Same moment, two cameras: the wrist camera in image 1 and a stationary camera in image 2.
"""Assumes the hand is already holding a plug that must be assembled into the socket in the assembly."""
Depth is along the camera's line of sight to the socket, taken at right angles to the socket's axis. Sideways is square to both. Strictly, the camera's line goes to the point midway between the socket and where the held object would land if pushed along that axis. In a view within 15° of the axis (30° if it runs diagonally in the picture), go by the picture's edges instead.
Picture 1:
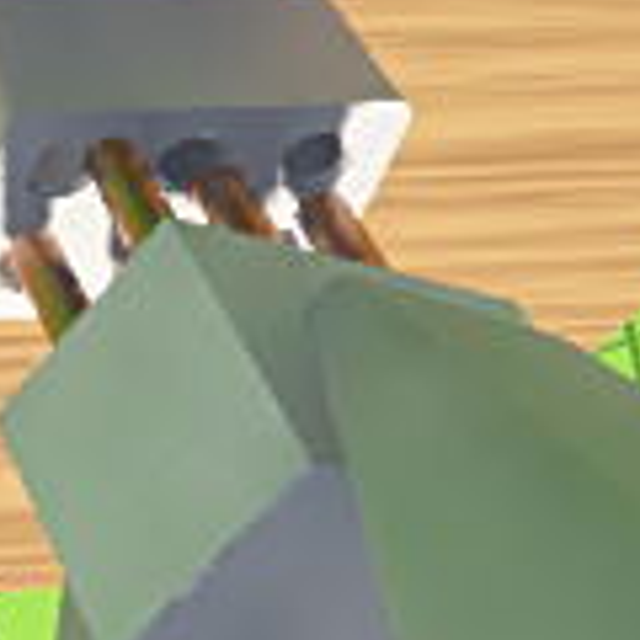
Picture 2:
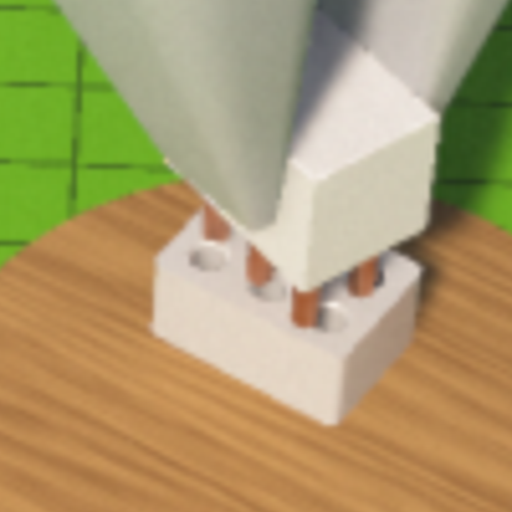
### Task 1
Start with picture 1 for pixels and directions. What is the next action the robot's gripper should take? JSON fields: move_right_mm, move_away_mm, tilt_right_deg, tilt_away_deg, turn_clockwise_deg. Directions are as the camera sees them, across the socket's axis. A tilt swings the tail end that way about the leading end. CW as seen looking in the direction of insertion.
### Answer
{"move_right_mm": 0.2, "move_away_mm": -0.3, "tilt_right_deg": 0, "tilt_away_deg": 0, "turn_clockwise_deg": -19}

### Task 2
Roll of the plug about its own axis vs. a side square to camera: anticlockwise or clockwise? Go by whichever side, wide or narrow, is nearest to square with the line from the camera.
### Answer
Anticlockwise
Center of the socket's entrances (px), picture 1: [170, 214]
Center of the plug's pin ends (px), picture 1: [176, 228]
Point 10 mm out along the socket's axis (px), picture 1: [241, 334]
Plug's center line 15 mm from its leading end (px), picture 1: [286, 417]
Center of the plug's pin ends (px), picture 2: [287, 260]
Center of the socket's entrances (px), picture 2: [288, 265]
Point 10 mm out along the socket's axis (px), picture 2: [294, 202]
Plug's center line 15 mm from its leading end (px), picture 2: [296, 165]
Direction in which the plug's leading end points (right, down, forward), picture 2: [0.00, 0.63, 0.77]
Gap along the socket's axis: 1 mm
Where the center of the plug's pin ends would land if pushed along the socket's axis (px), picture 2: [287, 266]
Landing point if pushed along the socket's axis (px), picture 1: [169, 217]
